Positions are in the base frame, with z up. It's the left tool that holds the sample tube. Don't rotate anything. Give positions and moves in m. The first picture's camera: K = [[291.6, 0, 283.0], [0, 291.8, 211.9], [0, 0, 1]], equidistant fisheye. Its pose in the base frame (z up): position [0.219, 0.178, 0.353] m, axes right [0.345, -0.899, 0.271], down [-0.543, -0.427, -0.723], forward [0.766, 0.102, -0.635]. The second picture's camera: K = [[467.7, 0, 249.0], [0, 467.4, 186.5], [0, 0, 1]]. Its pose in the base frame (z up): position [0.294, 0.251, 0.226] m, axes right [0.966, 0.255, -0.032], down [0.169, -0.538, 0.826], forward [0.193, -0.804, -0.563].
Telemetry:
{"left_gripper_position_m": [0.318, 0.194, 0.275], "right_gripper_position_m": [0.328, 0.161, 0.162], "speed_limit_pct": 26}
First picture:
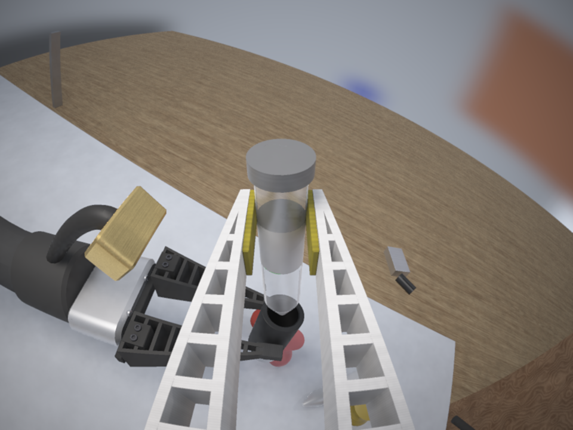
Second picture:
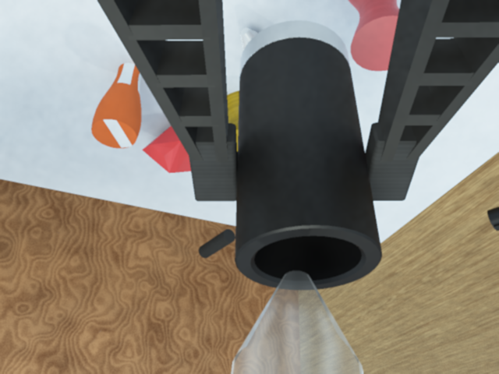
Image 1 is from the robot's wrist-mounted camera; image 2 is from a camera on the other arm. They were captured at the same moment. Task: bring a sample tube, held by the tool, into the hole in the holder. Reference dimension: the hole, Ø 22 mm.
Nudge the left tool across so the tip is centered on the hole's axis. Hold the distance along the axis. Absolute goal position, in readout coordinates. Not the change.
[0.321, 0.193, 0.275]
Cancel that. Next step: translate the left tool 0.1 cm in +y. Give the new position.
[0.318, 0.195, 0.275]
